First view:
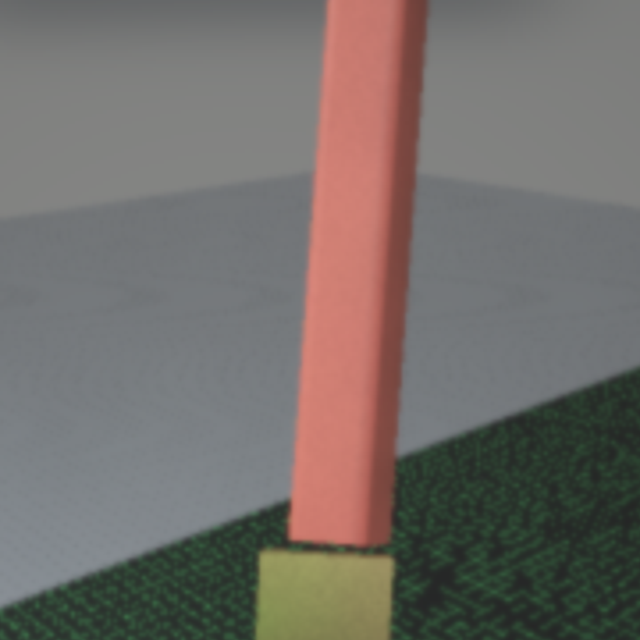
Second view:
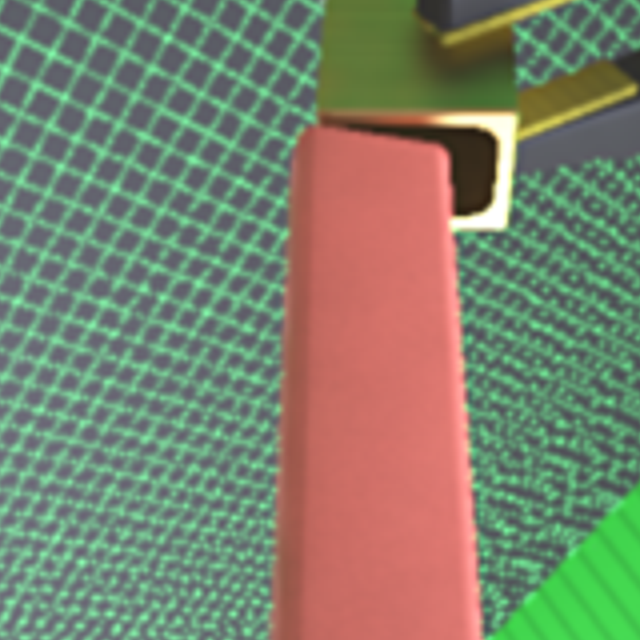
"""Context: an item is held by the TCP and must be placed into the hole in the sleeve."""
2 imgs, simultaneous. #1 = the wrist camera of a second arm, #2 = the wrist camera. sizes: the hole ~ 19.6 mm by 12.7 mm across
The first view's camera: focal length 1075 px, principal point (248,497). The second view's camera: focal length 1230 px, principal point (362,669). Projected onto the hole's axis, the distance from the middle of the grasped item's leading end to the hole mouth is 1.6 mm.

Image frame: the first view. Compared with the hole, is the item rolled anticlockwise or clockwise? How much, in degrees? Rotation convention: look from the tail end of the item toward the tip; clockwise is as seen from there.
11° clockwise
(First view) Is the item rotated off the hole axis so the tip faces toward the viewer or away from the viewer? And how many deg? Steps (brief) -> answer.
Tip at (341,541)
50 mm back along its center line: (368,165)
If it were straight, that would be at (358,170)
The difference has a component of 5.9 px toward the viewer
At about 2.72 px/mm, that's 5.9 / 2.72 = 2.2 mm
Its tail end leans asin(2.2 / 50) = 3° that way, so its tip points away from the viewer
Final answer: 3° away
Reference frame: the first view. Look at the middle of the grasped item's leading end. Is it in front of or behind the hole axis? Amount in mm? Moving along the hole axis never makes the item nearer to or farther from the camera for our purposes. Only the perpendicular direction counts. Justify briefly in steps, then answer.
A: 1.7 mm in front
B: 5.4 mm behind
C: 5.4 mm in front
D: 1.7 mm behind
The first view: tip at (341,541), hole at (332,552)
The second view: tip at (367,175), hole at (414,173)
Let g be the gap along the axis, d the offset away from the first view's camera, and s the offset to the right in the first view
s ≈ 1.1 mm
In the first view it looks 1.5 mm out along the axis: 1.0 g = 1.5
In the second view it looks -5.5 mm across the axis (right is positive): -1.0 d - 0.05 s = -5.5
Solving: g = 1.5 mm, d = 5.4 mm
Final answer: B
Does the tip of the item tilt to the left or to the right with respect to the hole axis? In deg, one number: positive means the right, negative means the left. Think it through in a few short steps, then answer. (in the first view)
Tip at (341,541)
50 mm back along its center line: (368,165)
If it were straight, that would be at (358,170)
The difference has a component of 9.7 px to the right
At about 7.52 px/mm, that's 9.7 / 7.52 = 1.3 mm
Its tail end leans asin(1.3 / 50) = 1° that way, so its tip points to the left
Final answer: -1
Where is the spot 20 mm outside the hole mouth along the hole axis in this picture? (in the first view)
(339,396)
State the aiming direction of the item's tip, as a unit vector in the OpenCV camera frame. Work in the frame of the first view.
[-0.07, 1.00, -0.01]
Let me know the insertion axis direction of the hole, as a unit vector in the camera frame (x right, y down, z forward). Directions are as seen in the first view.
[-0.05, 1.00, -0.05]
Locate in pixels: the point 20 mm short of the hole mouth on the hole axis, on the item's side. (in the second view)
(412,293)
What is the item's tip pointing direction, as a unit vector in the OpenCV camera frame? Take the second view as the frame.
[-0.01, -0.84, 0.54]
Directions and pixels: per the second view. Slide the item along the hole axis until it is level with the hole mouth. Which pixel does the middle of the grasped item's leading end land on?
(367,166)
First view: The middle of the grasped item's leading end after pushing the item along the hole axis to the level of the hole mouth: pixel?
(340,553)
